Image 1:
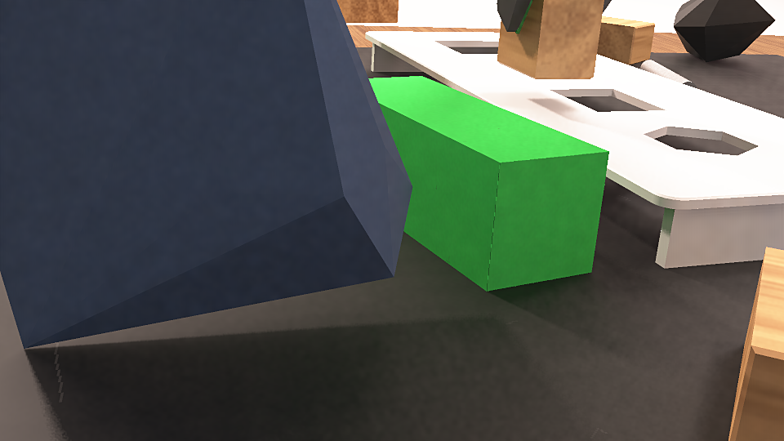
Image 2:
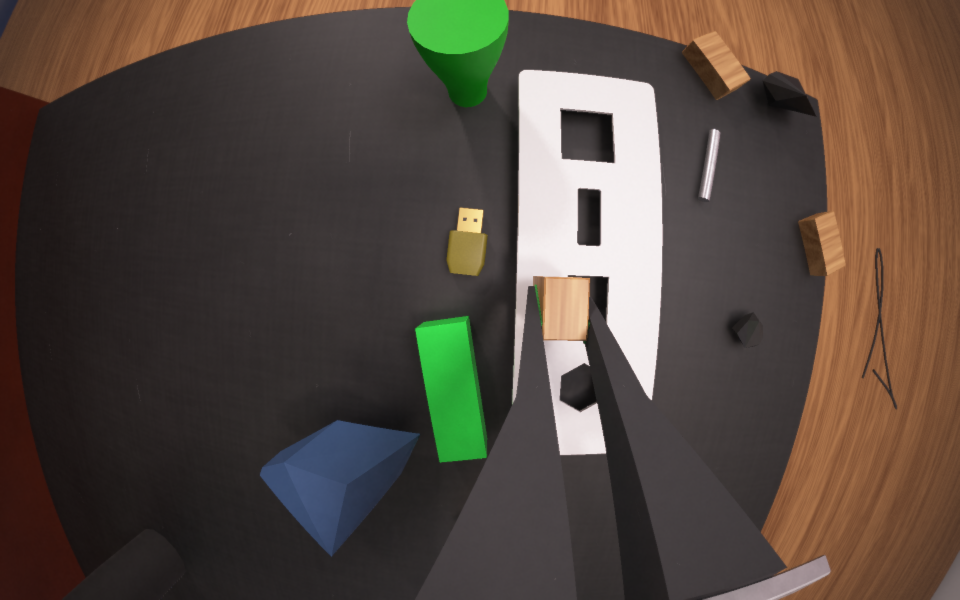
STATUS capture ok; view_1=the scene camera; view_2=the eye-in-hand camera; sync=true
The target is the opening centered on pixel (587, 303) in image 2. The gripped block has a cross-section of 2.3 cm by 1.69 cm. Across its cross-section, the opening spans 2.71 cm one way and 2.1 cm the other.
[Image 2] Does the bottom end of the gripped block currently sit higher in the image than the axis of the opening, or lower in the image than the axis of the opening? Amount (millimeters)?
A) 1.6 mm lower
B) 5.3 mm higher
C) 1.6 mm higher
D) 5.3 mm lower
C
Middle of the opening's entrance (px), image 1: (605, 99)
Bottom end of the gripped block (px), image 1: (543, 71)
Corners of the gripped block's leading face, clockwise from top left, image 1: (499, 63), (550, 63), (590, 79), (535, 79)
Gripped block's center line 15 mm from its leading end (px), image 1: (550, 13)
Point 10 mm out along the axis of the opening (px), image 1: (610, 63)
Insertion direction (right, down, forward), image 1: [-0.06, 0.94, 0.35]
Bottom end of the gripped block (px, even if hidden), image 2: (550, 301)
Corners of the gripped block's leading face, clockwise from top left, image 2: (534, 277), (568, 278), (566, 325), (532, 325)
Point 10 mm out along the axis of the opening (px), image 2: (593, 305)
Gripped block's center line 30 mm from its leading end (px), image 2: (562, 307)
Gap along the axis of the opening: 7.8 mm
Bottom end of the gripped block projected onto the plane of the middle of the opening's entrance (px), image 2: (548, 300)
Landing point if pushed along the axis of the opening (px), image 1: (540, 99)
